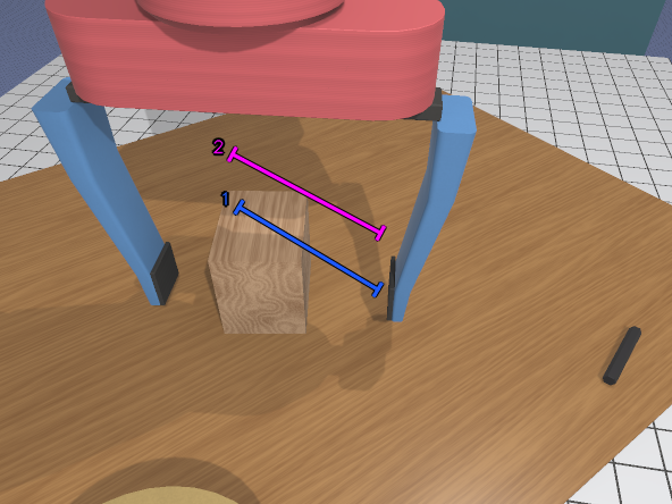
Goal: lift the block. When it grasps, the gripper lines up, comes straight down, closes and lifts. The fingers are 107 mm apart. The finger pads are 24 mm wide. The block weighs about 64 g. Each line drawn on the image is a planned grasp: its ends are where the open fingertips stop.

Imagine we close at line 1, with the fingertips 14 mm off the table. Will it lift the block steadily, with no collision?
No.
